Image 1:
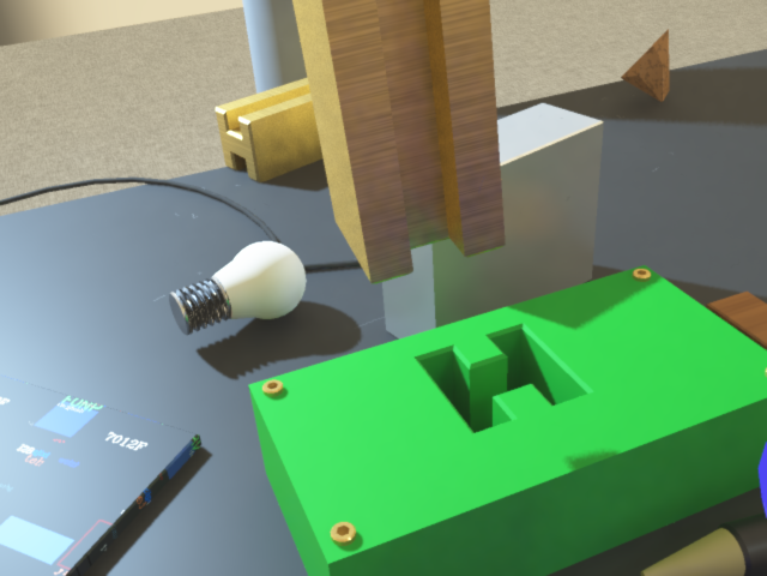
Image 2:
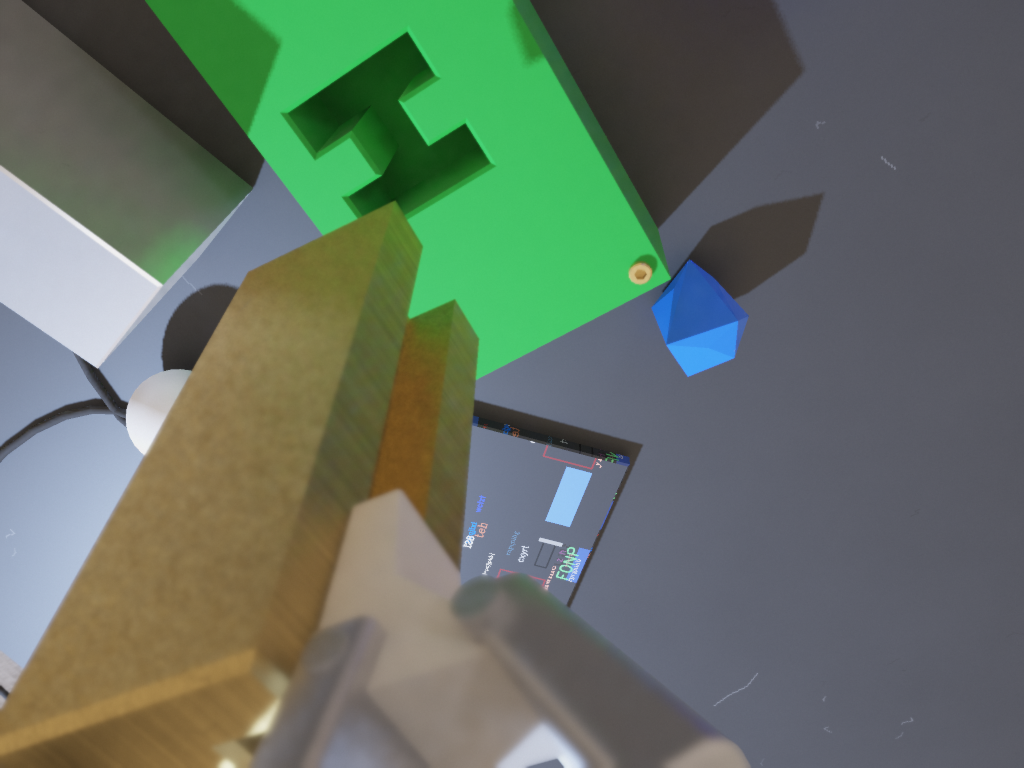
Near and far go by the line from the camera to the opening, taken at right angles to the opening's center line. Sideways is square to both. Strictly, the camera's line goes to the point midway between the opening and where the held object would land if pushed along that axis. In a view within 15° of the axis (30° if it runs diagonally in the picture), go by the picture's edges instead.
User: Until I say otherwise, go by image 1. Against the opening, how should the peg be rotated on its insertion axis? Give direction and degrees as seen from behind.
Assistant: Anticlockwise 5°

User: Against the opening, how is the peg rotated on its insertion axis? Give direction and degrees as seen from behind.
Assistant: Clockwise 5°

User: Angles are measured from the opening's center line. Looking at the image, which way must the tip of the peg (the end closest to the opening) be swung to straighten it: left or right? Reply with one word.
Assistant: left

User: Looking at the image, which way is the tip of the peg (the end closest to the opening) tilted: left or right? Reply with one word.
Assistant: right

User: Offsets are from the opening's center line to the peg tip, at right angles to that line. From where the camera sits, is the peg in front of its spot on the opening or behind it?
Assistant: behind

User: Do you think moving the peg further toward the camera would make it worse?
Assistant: No

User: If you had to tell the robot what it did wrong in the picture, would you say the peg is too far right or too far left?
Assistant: I'd say it's too far left.

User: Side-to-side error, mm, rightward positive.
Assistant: -20.4 mm

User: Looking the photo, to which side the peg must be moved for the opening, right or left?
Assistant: Right

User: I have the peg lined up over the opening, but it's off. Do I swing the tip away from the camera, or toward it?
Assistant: Toward the camera.

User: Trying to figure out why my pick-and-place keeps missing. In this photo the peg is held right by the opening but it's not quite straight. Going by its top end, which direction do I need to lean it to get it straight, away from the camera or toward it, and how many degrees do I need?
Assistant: Away from the camera, 2°

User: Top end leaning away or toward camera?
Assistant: toward
